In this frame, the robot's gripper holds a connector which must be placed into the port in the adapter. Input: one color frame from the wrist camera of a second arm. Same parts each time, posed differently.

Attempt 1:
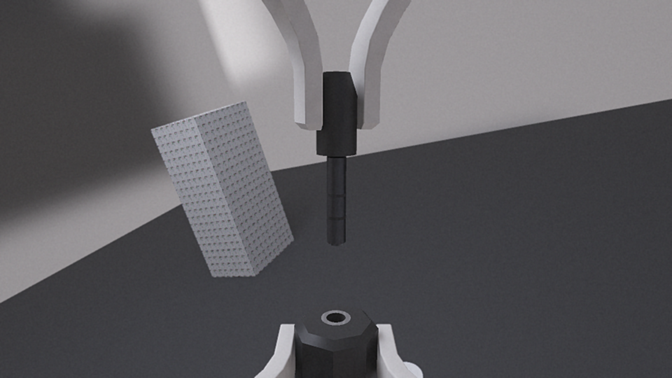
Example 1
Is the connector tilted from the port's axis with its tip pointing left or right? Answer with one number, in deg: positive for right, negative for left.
0
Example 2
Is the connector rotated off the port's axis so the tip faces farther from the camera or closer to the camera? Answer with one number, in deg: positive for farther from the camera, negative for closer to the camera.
0

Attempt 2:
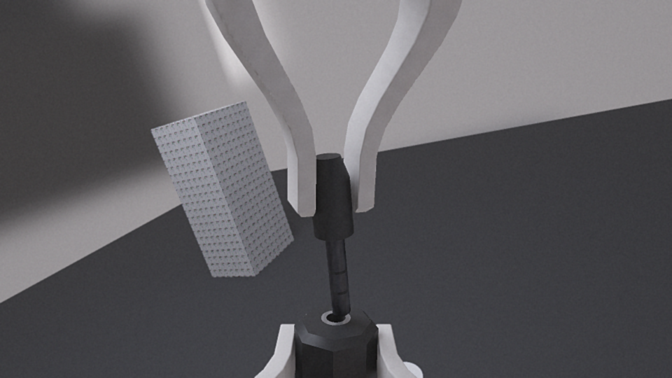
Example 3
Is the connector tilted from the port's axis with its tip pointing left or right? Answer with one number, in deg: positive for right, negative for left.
5
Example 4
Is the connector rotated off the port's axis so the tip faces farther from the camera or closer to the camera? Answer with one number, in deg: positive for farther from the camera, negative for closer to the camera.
6

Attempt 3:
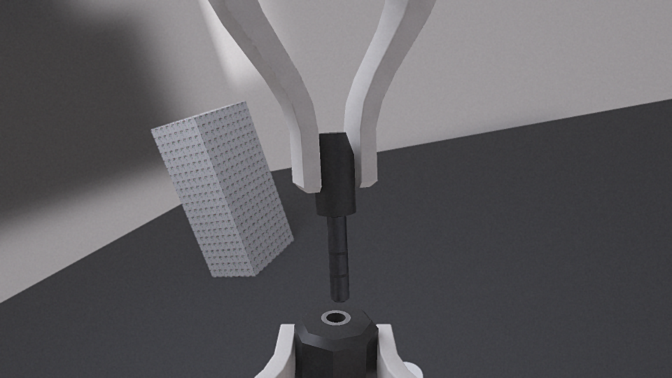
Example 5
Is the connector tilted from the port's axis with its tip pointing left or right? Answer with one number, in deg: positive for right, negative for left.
3
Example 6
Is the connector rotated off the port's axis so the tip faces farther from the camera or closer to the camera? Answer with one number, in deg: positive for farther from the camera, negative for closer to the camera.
-2

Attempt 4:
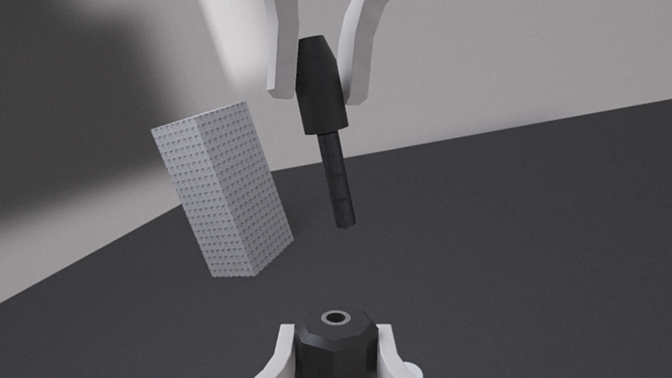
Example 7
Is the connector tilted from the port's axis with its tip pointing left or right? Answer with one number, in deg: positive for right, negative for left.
11
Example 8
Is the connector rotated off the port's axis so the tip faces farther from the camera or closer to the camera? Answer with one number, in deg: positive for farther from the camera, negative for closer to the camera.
4

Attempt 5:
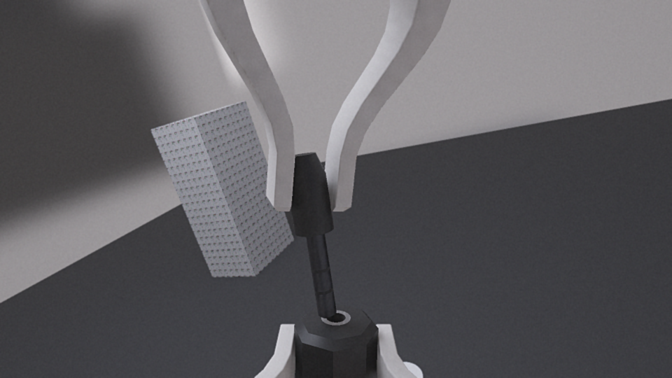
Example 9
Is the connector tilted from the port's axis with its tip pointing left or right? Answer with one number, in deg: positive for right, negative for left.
8
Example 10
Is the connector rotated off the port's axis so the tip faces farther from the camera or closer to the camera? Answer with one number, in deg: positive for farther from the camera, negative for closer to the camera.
-2

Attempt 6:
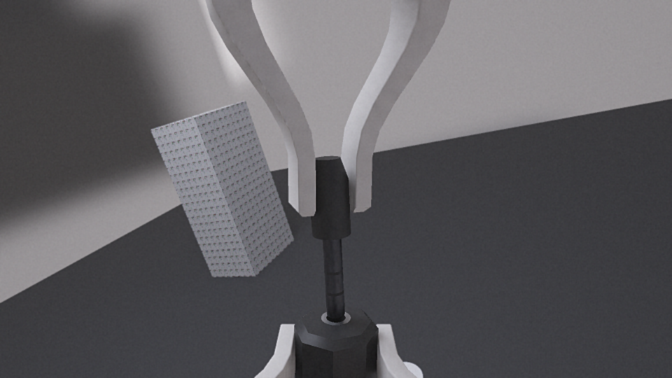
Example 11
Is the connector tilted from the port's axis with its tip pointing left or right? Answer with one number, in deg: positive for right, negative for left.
3
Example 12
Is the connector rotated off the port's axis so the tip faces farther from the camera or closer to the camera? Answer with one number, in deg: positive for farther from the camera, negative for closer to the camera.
1

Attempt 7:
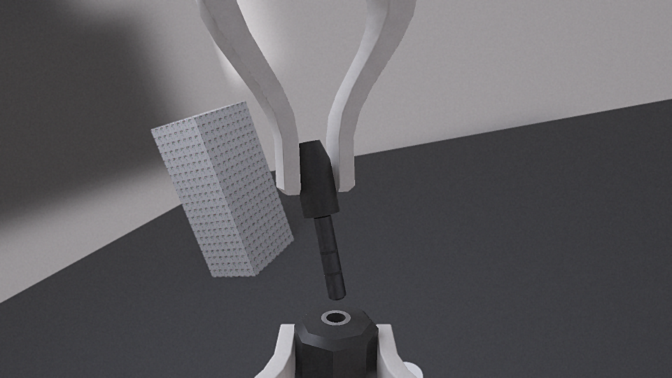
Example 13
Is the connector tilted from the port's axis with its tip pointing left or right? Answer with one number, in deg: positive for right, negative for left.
11
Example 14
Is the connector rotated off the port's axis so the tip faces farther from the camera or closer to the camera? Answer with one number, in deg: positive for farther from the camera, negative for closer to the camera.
-8

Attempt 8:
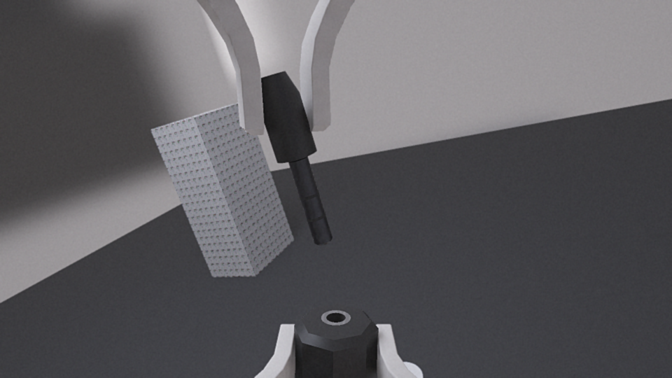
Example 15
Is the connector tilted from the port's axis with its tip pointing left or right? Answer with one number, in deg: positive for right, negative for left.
16
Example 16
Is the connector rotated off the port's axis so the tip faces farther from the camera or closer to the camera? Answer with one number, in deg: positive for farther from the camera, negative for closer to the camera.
5
